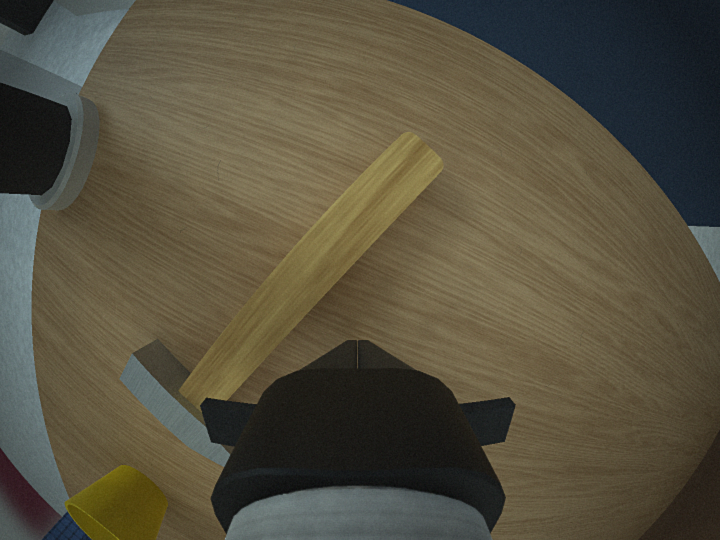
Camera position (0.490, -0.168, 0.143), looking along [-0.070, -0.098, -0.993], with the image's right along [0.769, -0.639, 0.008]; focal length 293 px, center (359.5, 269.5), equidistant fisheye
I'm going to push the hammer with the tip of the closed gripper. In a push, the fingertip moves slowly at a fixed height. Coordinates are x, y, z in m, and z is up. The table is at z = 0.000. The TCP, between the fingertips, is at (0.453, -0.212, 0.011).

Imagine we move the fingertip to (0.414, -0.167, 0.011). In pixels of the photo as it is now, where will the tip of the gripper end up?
(240, 333)

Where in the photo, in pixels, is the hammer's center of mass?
(193, 398)

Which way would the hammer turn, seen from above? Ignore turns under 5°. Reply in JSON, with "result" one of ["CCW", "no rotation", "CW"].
{"result": "CCW"}
